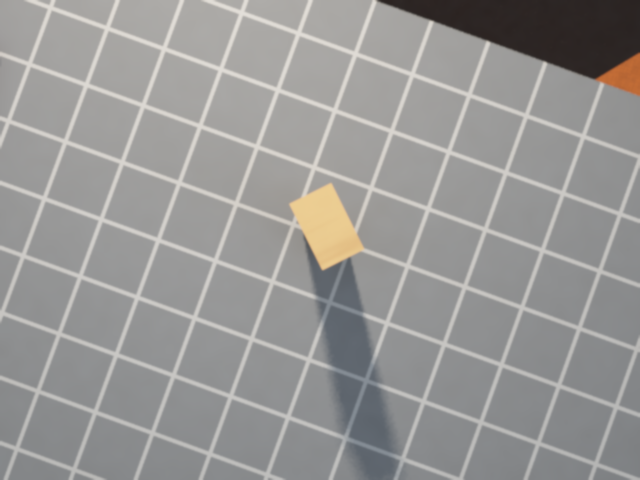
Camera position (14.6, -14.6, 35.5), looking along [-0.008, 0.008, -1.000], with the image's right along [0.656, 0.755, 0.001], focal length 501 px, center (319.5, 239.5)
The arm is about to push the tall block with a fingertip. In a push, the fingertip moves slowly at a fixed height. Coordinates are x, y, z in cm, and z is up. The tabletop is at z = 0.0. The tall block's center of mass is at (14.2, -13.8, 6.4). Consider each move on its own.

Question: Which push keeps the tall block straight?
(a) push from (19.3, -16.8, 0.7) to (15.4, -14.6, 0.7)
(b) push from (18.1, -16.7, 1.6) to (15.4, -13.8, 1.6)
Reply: (a)
